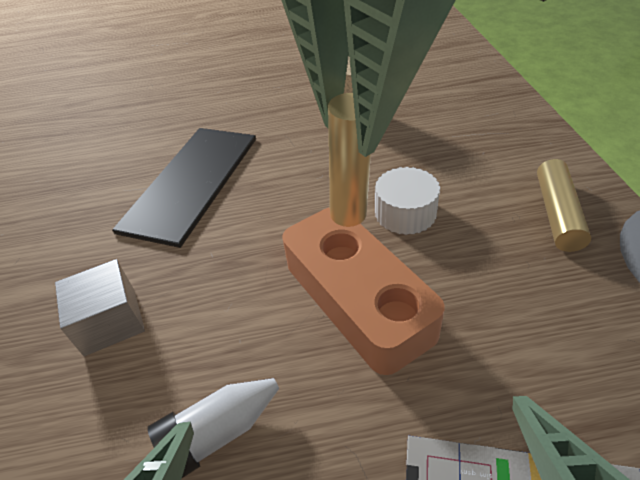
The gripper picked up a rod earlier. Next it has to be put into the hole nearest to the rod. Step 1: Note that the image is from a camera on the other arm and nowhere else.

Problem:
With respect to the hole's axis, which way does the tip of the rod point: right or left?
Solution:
left
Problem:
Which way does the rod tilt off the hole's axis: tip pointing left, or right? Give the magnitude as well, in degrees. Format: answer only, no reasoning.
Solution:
left, 3°
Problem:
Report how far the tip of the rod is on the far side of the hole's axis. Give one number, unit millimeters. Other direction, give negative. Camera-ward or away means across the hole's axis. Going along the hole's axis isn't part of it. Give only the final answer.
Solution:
-2
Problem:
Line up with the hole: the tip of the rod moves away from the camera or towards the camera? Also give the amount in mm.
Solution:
away, 2 mm
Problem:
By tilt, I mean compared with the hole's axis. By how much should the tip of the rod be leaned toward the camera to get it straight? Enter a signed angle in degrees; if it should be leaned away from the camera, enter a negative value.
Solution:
4°
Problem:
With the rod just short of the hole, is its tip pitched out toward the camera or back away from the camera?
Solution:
Back away from the camera
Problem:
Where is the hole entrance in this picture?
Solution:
(340, 244)
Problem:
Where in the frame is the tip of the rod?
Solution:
(348, 212)
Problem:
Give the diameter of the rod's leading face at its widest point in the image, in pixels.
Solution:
37 px
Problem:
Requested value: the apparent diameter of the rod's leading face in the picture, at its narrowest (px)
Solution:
27 px
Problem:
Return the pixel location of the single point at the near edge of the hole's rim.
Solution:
(341, 258)
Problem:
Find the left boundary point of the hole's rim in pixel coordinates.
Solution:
(322, 245)
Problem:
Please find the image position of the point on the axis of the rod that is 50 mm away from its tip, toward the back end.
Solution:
(350, 117)
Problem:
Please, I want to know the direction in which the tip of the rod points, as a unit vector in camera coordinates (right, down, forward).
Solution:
[0.03, 0.64, 0.77]
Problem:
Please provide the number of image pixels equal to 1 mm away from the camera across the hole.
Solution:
1.6
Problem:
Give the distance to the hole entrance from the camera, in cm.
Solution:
22.7 cm
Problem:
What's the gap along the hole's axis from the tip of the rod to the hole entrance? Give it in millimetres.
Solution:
22 mm
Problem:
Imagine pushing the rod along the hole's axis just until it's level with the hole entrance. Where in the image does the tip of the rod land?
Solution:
(349, 246)
